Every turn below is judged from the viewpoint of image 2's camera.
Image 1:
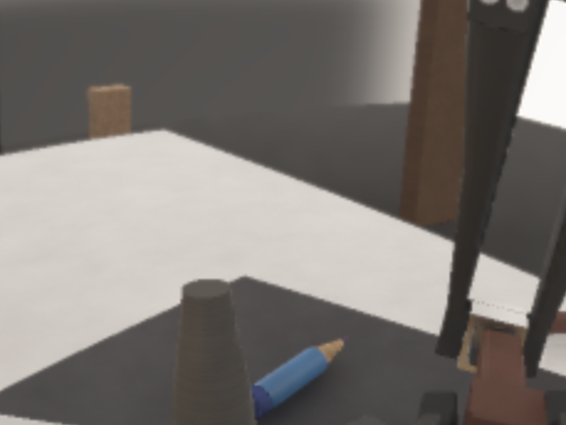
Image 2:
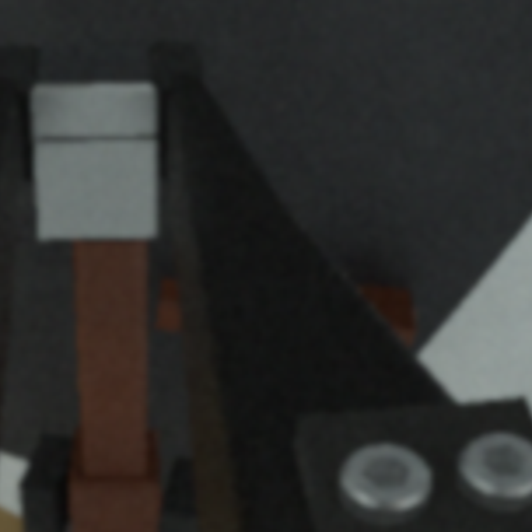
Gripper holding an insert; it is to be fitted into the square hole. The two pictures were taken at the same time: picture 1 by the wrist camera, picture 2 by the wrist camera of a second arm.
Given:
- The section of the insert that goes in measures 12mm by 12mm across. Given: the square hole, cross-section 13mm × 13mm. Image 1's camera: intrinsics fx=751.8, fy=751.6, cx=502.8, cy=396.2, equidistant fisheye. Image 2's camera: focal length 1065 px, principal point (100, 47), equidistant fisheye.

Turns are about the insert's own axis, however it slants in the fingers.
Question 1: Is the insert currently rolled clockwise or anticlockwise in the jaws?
anticlockwise

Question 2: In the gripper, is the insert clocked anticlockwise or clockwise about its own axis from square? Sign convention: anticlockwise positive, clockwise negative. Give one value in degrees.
13.7
